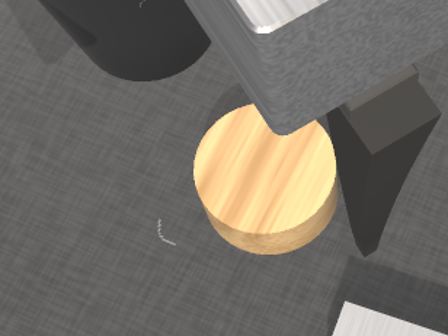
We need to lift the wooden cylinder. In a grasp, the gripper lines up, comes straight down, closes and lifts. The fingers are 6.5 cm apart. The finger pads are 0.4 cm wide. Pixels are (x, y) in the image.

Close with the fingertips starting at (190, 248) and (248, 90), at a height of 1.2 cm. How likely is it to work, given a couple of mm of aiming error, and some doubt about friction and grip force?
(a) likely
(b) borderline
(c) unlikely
b
